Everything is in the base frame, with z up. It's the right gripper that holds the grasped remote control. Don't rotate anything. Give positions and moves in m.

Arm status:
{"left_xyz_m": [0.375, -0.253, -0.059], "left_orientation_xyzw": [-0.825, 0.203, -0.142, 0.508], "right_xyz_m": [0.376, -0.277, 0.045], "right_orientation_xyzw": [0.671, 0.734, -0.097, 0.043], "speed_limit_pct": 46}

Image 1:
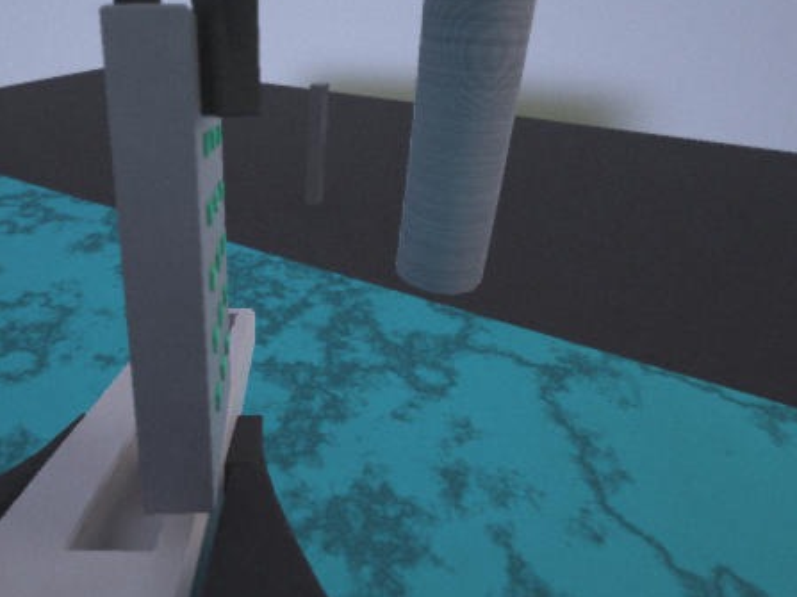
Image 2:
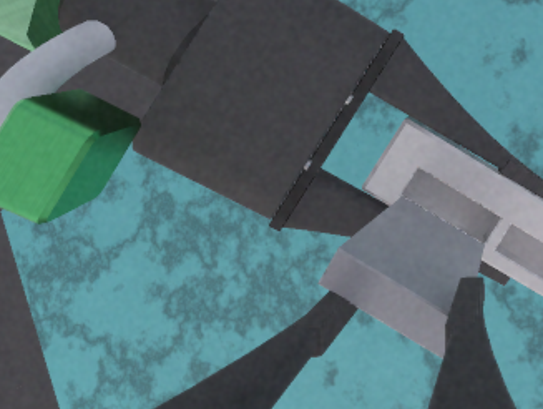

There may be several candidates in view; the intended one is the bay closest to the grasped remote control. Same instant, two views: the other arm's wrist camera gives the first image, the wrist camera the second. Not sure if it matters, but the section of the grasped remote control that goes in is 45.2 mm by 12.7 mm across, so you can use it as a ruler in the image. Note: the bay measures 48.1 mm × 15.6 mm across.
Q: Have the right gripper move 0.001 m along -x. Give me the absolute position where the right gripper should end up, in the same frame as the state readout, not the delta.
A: [0.375, -0.277, 0.045]
